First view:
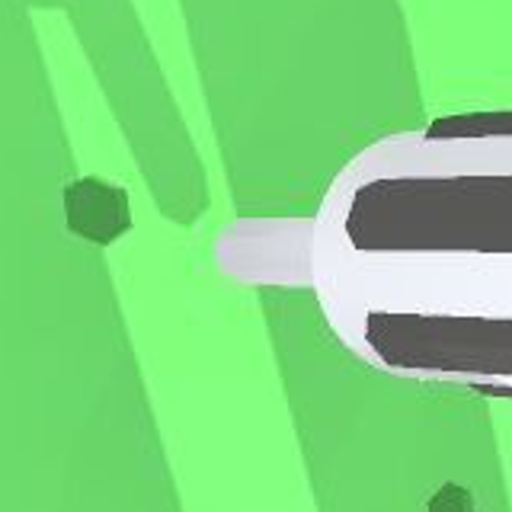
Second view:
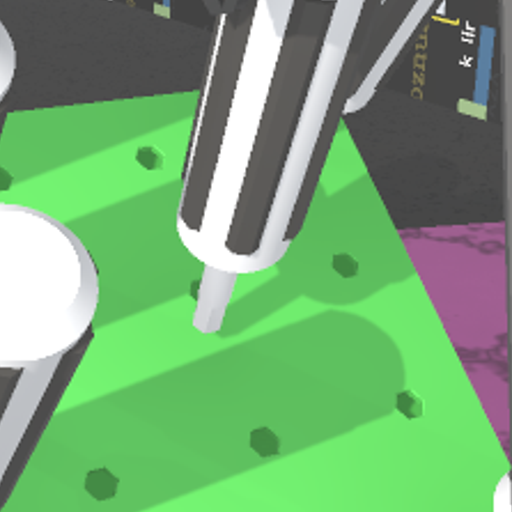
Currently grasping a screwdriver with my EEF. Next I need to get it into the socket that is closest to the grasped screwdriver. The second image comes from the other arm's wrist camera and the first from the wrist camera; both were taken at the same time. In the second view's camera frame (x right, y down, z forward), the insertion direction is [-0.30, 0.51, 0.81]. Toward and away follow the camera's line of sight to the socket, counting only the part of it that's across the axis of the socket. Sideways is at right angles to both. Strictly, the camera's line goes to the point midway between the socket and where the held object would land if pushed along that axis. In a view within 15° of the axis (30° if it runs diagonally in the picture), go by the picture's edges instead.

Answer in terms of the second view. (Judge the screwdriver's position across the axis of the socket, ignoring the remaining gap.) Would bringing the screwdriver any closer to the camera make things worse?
Yes

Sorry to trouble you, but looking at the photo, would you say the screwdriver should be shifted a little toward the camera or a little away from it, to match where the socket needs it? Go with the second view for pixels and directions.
away

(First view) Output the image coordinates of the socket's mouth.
[100, 207]

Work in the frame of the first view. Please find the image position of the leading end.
[241, 251]

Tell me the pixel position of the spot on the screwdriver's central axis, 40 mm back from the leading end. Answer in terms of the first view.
[474, 254]

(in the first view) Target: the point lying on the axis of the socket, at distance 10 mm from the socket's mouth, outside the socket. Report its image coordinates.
[162, 194]

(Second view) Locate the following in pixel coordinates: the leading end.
[206, 322]

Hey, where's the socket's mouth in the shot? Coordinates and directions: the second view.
[205, 291]

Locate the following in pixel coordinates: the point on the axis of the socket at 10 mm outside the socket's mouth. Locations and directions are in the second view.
[219, 269]

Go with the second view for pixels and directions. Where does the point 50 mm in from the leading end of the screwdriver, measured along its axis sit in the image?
[250, 167]

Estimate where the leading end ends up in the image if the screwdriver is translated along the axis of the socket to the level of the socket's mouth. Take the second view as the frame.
[197, 335]

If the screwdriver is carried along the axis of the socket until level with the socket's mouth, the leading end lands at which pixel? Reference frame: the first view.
[202, 258]

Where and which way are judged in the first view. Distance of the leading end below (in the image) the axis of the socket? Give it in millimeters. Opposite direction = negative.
7

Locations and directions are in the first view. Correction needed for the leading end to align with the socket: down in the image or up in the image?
Up

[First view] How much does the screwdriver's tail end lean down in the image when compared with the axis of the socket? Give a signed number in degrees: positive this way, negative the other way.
5

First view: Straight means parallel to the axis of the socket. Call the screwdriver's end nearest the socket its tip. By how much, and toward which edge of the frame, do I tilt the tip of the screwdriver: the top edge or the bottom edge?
5° toward the bottom edge
